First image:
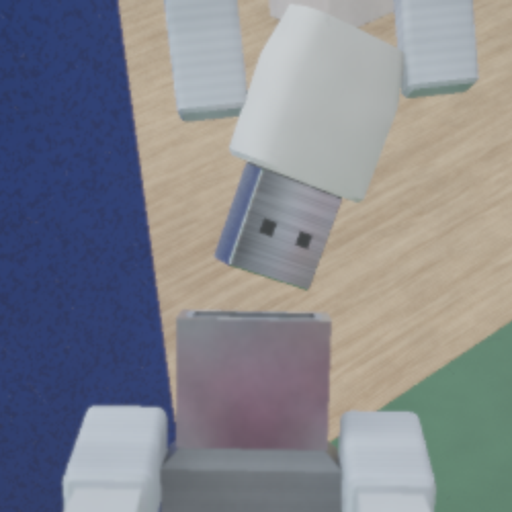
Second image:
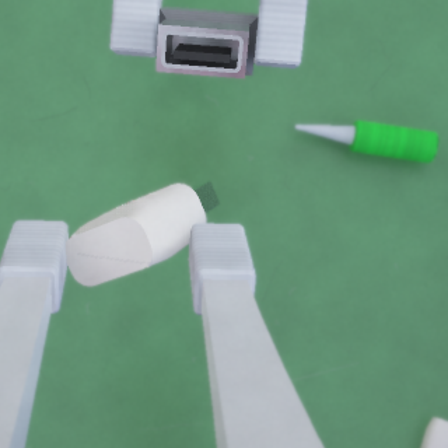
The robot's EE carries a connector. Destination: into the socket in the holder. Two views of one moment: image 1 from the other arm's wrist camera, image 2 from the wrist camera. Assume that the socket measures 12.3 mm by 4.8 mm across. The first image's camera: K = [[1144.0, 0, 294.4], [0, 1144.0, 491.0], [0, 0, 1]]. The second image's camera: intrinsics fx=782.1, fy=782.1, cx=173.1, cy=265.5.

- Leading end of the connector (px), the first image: (261, 274)
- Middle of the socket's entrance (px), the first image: (254, 315)
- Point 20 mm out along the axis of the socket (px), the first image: (257, 107)
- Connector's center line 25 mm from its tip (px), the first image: (333, 71)
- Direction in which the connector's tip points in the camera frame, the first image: [-0.35, 0.91, 0.24]
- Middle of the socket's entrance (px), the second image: (201, 51)
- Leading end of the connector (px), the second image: (187, 202)
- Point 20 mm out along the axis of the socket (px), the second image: (193, 67)
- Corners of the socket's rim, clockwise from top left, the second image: (166, 34), (239, 40), (236, 69), (164, 63)
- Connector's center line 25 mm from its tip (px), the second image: (122, 243)
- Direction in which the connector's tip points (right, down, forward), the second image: [0.41, -0.31, 0.86]
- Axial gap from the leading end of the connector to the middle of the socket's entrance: 2 mm
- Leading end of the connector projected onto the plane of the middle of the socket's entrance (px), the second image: (188, 199)
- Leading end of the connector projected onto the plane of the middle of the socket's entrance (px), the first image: (261, 291)
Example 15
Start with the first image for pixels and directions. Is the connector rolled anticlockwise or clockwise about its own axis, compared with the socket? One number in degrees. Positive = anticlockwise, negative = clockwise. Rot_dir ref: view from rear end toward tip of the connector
30
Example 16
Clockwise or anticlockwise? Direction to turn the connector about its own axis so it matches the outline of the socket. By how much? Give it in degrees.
Clockwise, 30°
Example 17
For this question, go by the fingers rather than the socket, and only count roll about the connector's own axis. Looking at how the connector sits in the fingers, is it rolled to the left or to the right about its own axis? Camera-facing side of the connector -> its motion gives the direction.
Right
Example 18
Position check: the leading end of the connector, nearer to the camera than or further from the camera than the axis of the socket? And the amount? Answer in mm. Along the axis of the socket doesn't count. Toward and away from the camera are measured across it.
Further, 26 mm
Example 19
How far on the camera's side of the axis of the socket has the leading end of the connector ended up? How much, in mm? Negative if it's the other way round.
-26
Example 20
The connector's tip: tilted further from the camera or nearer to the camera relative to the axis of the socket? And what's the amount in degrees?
Further, 1°
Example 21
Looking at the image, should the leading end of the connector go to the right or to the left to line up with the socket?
Left
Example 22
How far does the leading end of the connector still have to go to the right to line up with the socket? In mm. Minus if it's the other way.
-1
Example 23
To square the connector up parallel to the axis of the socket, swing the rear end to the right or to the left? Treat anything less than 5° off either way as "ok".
Left
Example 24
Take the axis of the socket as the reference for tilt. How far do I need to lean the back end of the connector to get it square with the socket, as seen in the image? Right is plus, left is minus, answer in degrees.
-19°
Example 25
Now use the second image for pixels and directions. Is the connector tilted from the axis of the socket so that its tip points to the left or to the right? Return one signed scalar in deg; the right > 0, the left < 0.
19
